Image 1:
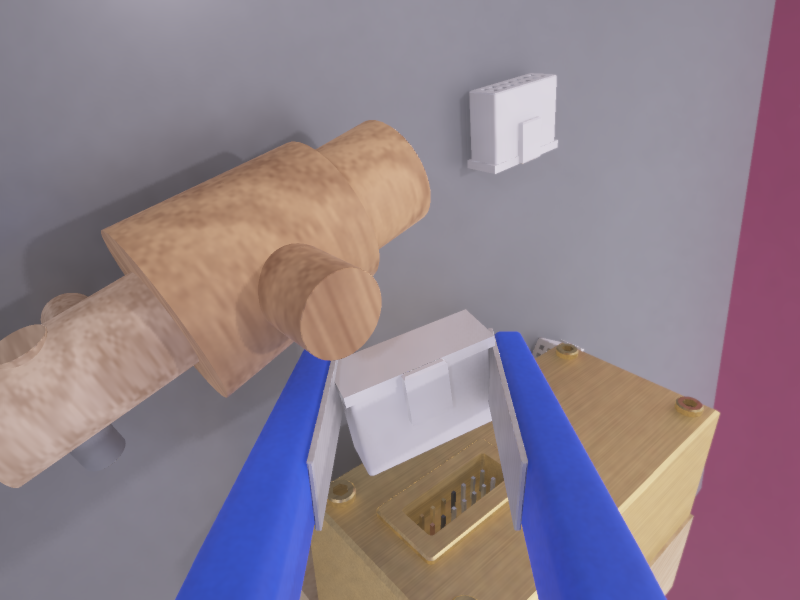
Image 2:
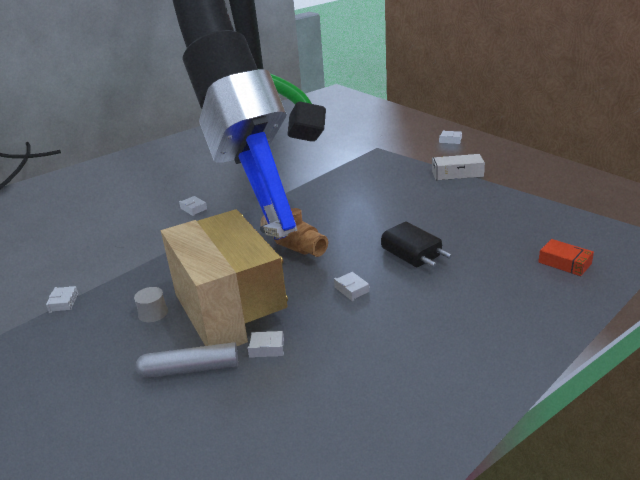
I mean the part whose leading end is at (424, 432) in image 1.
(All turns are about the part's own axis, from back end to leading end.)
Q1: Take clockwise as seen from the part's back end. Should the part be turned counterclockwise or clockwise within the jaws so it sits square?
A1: Clockwise
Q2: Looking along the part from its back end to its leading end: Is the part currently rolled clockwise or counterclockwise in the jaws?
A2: Counterclockwise
